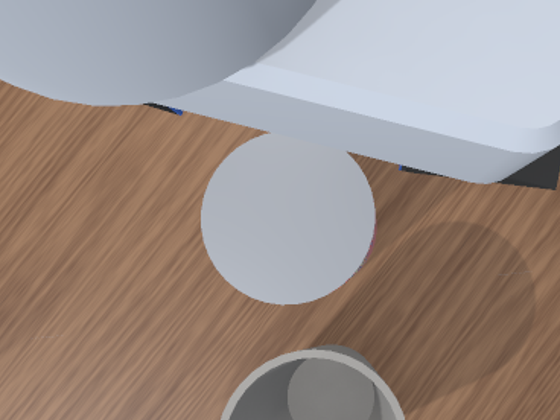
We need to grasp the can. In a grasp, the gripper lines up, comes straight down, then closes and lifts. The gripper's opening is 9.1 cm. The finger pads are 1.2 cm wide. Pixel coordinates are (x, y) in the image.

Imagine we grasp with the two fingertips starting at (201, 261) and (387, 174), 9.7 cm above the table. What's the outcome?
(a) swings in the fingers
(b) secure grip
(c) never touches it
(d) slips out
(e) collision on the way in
b
